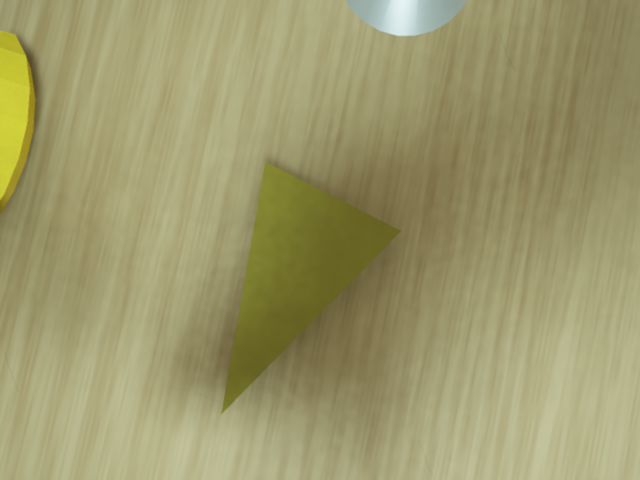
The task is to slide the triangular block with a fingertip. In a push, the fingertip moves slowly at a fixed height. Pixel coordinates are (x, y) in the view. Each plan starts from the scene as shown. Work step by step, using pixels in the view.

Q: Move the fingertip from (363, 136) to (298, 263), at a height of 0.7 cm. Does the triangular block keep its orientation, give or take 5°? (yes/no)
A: Center of mass: (297, 267)
The line of the push goes through the center of mass.
That leaves almost no lever to turn it.
Answer: yes

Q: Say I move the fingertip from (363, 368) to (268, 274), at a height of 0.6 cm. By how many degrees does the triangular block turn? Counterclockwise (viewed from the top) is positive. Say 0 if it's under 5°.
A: Center of mass: (297, 267)
Looking along the push, its line passes 1.3 cm left of the center of mass.
Pushing on the left turns it clockwise.
Answer: -33
